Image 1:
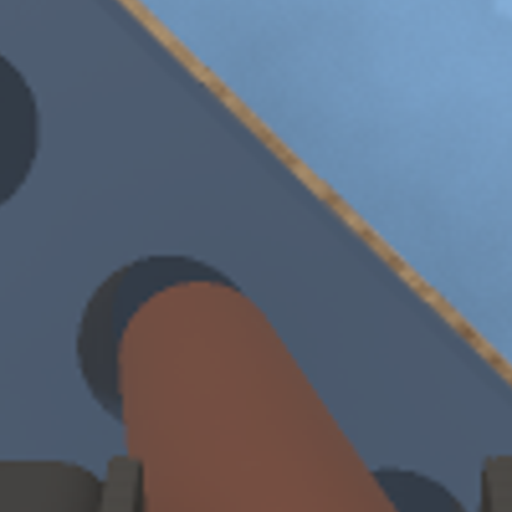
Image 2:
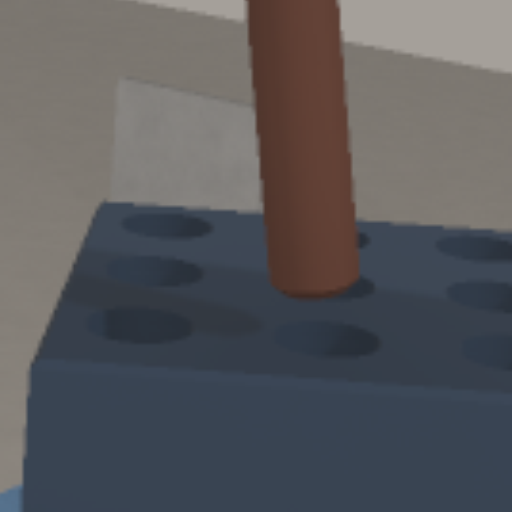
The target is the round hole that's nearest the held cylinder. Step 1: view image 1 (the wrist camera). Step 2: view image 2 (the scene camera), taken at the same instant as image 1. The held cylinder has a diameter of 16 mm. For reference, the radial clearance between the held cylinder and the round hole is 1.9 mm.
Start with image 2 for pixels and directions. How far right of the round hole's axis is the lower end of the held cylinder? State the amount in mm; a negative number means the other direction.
-2.6

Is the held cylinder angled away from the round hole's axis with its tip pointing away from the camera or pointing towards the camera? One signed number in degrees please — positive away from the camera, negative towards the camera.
3.3
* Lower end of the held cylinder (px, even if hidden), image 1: [197, 357]
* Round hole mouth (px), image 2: [326, 339]
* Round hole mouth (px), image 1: [168, 346]

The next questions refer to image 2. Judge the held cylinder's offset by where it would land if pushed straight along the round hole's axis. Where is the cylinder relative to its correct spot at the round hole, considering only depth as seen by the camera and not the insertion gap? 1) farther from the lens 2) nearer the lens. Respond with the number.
2
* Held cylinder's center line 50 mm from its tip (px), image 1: [248, 499]
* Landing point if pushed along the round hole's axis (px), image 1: [204, 345]
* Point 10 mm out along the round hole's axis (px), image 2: [330, 284]
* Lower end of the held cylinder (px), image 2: [315, 287]
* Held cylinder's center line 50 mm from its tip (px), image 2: [292, 10]
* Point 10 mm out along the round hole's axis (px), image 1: [158, 358]
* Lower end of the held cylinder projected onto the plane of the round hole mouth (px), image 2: [311, 343]
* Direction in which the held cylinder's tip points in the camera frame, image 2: [0.08, 0.99, 0.15]

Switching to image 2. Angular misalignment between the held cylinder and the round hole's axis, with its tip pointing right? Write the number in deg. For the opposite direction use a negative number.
8.6

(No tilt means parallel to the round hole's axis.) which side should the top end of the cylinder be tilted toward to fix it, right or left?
right
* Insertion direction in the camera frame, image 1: [0.00, 0.01, 1.00]

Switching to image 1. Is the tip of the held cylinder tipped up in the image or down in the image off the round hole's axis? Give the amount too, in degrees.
Up, 3.9°

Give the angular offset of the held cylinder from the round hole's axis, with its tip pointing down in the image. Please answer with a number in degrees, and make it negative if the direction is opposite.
-3.9
